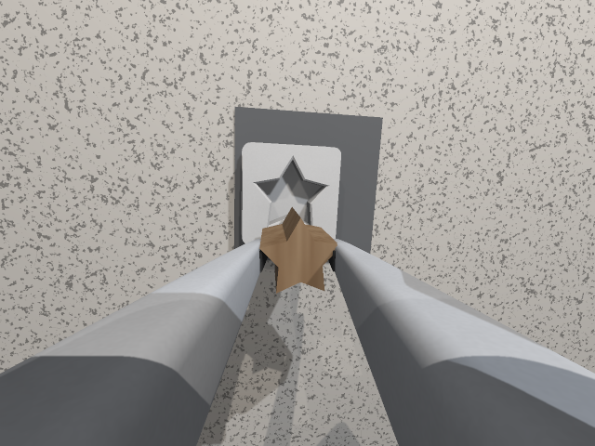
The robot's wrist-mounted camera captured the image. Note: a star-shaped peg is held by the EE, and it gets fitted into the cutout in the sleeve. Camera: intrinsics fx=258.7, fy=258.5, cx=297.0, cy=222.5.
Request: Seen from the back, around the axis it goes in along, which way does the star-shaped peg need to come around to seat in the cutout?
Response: Clockwise
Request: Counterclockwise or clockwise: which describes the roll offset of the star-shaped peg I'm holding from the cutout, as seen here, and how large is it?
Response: Counterclockwise, 2°.
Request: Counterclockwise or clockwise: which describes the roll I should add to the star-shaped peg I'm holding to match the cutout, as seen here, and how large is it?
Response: Clockwise, 2°.
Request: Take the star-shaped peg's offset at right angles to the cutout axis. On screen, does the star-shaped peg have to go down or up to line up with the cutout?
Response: Up
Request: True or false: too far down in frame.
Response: True
